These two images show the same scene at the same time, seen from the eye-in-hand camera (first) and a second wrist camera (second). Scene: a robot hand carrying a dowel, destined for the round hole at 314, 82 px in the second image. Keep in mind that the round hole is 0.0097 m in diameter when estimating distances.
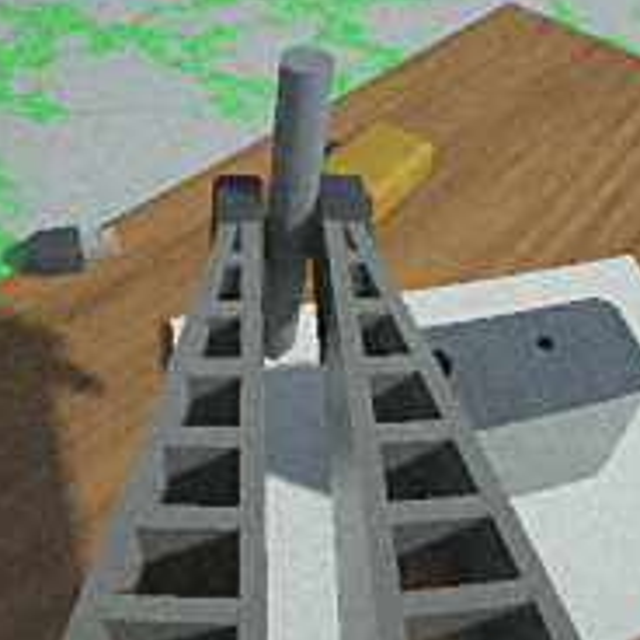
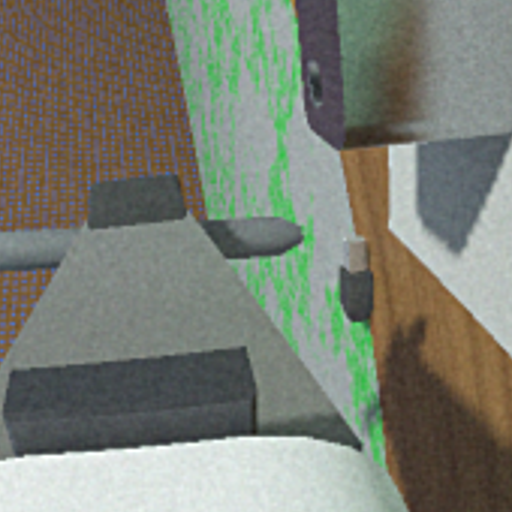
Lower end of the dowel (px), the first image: (272, 354)
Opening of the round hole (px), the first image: (431, 364)
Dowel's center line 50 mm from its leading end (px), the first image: (294, 181)
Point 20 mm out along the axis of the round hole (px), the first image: (445, 306)
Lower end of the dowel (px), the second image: (301, 234)
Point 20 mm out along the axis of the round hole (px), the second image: (221, 92)
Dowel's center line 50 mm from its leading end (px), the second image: (87, 247)
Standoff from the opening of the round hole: 3.1 mm
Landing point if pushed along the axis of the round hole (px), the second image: (314, 233)
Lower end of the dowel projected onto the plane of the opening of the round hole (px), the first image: (272, 362)
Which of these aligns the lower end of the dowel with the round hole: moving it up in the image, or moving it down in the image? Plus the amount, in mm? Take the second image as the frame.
Up, 32.9 mm
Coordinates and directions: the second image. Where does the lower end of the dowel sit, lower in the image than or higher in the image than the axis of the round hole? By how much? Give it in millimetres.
Lower, 32.9 mm
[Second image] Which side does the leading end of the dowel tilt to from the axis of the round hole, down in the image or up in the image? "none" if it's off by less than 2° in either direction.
Down
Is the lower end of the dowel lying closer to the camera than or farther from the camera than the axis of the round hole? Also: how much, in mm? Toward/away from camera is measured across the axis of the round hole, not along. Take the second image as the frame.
Farther, 16.3 mm
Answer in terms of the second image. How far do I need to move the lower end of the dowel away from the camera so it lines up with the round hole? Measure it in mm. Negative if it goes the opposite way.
-16.3
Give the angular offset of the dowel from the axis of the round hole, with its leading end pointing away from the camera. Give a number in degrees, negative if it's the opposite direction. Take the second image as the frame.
1.4
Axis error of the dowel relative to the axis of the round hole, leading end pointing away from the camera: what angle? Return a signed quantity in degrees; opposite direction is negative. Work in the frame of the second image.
1.4
